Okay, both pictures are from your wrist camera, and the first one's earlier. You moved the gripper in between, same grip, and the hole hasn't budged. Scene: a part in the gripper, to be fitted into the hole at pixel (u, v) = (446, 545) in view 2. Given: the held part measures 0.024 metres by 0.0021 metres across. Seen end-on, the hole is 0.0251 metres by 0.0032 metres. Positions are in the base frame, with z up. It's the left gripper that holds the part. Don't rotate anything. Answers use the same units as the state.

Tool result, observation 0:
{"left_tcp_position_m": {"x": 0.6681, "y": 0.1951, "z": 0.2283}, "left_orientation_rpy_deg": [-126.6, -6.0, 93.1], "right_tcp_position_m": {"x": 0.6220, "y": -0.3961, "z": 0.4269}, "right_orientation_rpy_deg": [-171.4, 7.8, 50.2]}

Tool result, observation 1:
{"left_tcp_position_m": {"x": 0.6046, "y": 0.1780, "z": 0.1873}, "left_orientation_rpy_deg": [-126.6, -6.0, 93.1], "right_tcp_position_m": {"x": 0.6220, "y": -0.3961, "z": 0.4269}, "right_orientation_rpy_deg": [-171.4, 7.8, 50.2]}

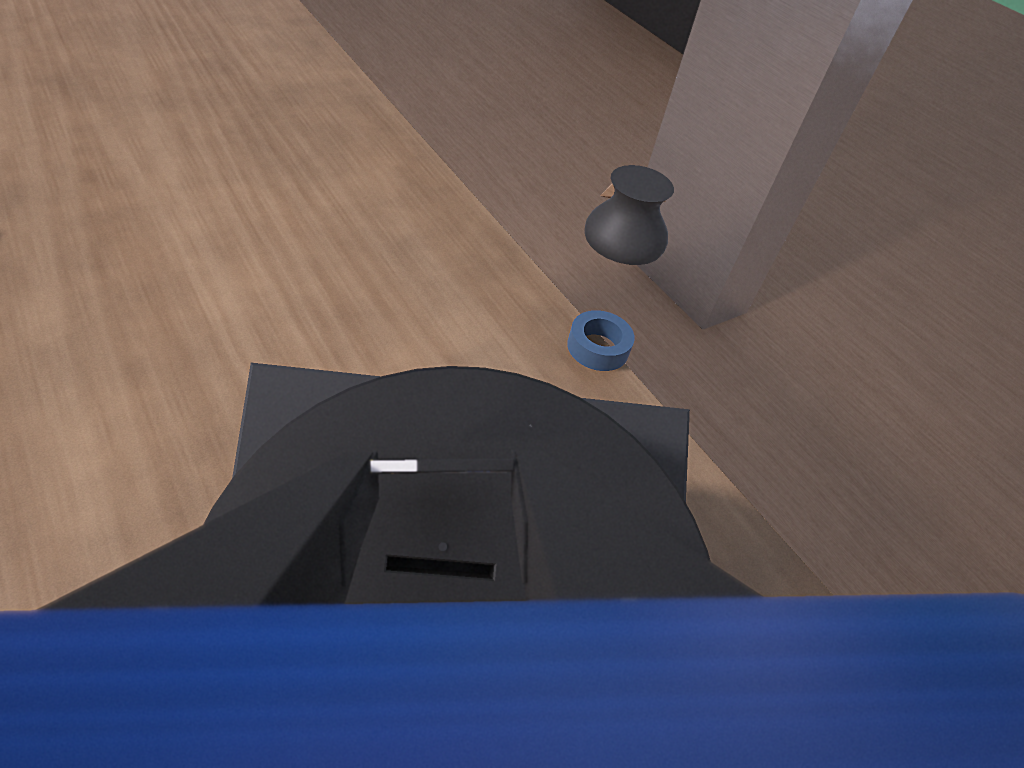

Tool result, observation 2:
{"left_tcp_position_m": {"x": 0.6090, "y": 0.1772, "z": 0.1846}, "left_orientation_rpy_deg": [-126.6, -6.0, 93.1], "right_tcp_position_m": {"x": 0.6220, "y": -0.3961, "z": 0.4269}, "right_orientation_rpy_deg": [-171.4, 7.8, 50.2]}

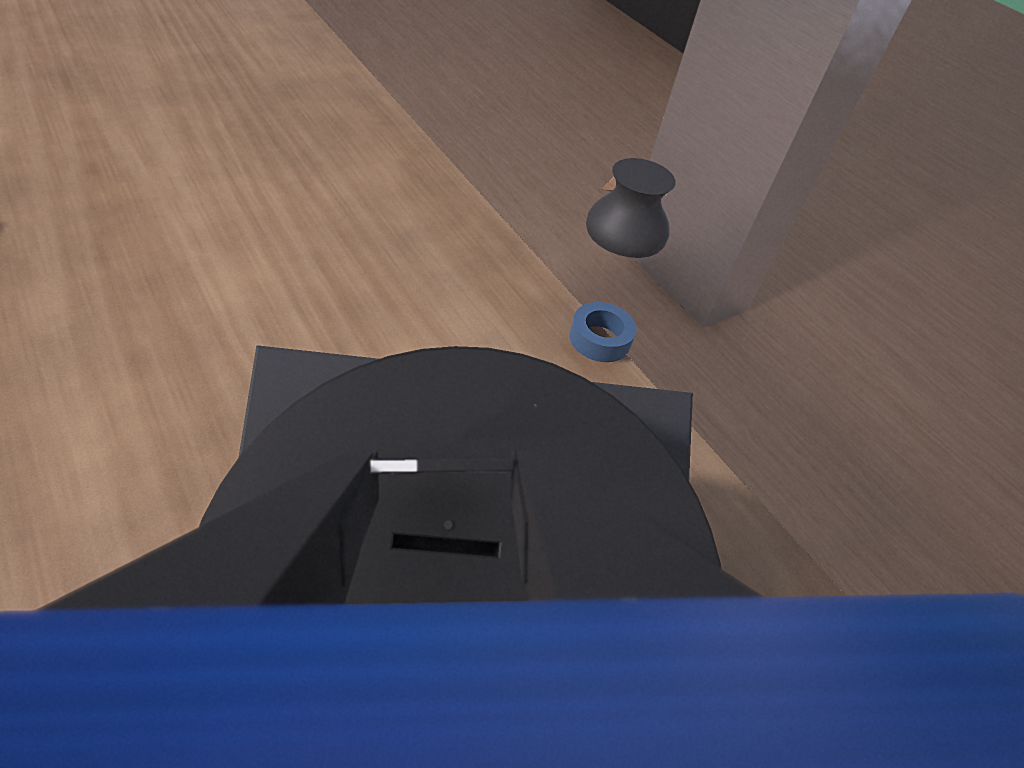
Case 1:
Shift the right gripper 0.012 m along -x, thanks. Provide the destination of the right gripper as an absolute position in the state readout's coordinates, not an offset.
{"x": 0.6100, "y": -0.3961, "z": 0.4269}
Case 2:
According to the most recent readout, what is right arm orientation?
[-171.4, 7.8, 50.2]
